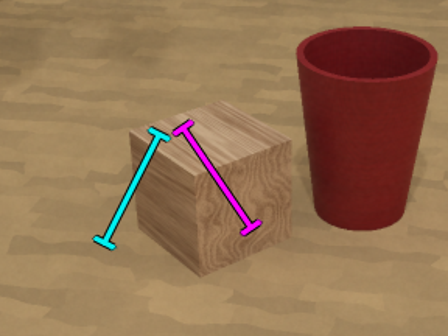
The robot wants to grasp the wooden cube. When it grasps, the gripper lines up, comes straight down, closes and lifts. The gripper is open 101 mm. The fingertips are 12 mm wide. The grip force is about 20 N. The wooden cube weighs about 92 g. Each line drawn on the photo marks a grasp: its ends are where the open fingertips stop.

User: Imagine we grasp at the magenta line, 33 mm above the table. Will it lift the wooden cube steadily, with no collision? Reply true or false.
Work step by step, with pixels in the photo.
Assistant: Open fingertips: (183, 127) and (251, 227)
Way in: clear.
The fingers overlap it by 20 mm from their tips.
Width at the pads: 60 mm
Once gripped, the pads press on it about 15° from head-on.
Weight: about 92 g
Center of mass: (212, 185), 2 mm horizontally from the middle of where it's gripped
The pads can hold that.
Answer: true
